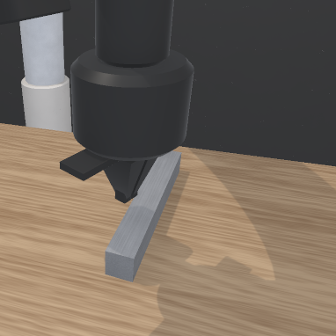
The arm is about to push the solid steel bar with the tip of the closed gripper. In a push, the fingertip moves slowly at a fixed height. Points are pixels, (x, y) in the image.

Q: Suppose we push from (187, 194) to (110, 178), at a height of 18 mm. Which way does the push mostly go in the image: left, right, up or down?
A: left

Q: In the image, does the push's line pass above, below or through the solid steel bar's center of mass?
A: Above it

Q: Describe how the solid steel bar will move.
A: It slides, and turns counterclockwise by about 40° (seen from above).
